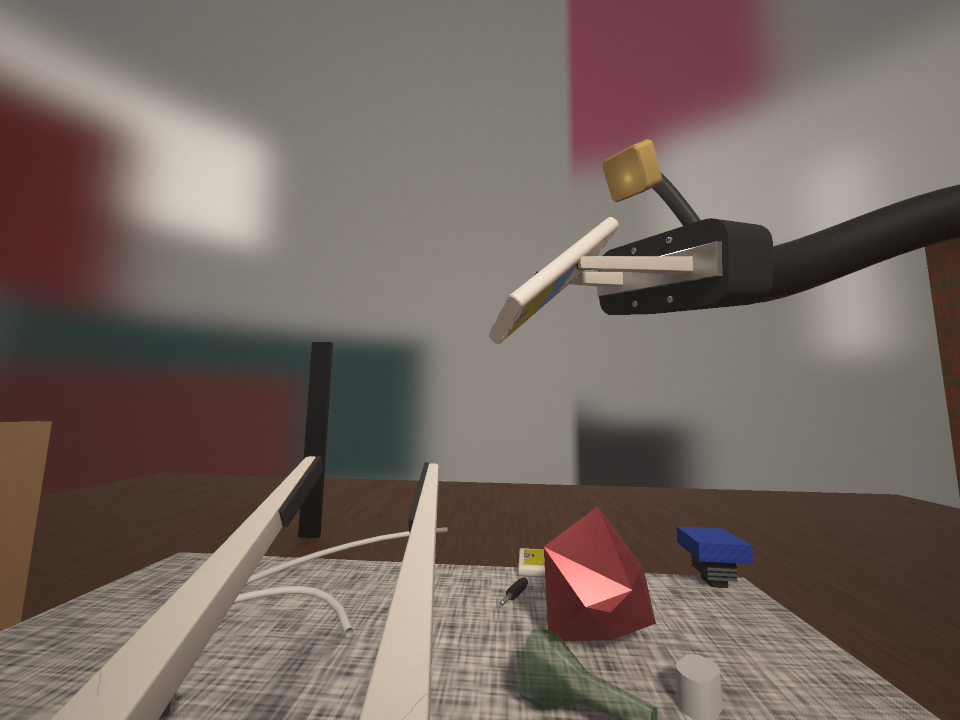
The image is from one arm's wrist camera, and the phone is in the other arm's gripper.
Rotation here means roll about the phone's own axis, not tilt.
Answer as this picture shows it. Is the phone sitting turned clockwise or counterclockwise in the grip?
Counterclockwise
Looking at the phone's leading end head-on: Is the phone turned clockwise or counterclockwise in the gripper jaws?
Counterclockwise
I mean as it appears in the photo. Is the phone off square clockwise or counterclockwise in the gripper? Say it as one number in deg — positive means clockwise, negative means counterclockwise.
-27
